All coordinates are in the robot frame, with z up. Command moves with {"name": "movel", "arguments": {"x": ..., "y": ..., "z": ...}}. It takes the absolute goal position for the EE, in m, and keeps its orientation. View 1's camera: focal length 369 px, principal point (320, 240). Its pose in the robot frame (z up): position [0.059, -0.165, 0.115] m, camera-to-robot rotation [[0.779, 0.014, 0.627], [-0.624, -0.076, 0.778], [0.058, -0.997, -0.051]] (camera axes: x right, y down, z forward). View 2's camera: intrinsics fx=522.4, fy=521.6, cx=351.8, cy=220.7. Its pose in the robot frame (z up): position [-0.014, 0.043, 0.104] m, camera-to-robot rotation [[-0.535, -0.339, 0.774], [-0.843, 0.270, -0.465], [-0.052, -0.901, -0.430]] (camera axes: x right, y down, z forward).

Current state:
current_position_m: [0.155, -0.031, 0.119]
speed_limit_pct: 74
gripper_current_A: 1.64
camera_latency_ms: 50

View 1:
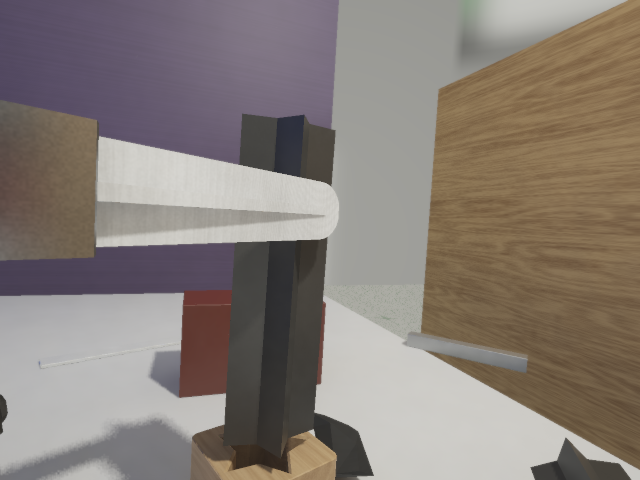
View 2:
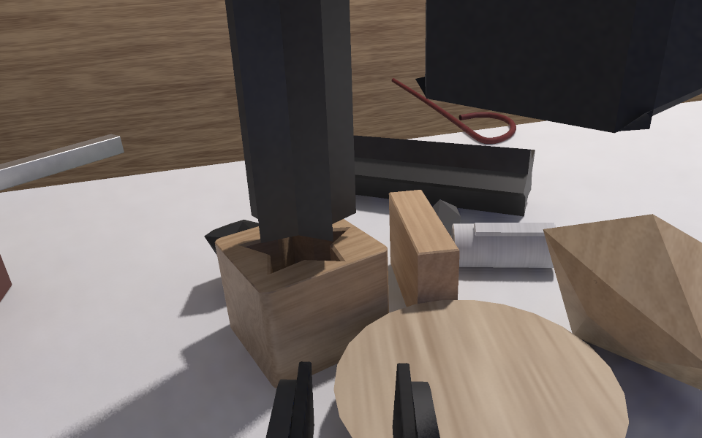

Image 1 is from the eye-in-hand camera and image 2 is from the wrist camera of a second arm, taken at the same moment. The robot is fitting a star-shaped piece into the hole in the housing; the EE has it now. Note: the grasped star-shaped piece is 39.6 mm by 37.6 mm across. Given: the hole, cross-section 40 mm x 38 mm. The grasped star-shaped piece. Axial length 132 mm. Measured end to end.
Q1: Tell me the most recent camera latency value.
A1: 50 ms

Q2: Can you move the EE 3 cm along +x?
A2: {"name": "movel", "arguments": {"x": 0.185, "y": -0.031, "z": 0.119}}
